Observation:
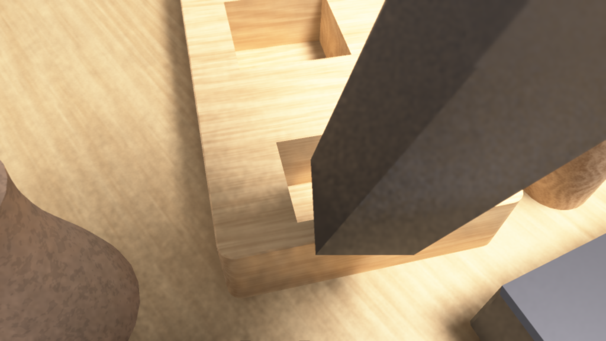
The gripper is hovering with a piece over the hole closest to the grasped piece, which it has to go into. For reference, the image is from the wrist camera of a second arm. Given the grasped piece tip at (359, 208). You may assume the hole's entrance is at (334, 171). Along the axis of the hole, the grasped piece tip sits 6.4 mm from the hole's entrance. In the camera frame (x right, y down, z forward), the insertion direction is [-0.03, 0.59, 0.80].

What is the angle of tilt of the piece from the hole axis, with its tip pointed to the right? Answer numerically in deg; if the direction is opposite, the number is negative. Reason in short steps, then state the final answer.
Tip at (359, 208)
50 mm back along its center line: (462, 91)
If it were straight, that would be at (400, 30)
The difference has a component of 68.1 px to the right
At about 7.05 px/mm, that's 68.1 / 7.05 = 9.7 mm
Its tail end leans asin(9.7 / 50) = 11° that way, so its tip points to the left
=> -11

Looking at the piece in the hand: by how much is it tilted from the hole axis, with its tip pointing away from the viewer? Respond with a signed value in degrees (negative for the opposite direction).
11

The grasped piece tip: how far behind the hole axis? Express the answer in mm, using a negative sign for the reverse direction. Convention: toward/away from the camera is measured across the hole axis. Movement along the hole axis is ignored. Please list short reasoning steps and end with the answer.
Tip at (359, 208), hole at (334, 171)
Gap along the axis ≈ 6.4 mm
Pushed straight in, it lands at (356, 221)
Its miss has a component of 45.7 px toward the viewer
Scale that way ≈ 3.26 px/mm
Offset = 45.7 / 3.26 = 14.0 mm
=> -14.0

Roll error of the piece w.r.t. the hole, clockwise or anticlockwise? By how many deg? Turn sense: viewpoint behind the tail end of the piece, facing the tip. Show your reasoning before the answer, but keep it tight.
Across its tip, its midline runs from (316, 207) to (401, 208)
Matched to the hole, that would run from (317, 214) to (399, 201)
So it's rolled about 10° clockwise
=> clockwise, 10°

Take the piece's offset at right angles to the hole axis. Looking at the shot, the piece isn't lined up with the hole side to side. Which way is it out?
Right

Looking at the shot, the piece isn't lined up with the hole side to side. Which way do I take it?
Left
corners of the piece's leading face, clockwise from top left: (314, 166), (396, 169), (406, 251), (319, 251)
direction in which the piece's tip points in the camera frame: [-0.18, 0.39, 0.90]
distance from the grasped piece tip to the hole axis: 16.0 mm
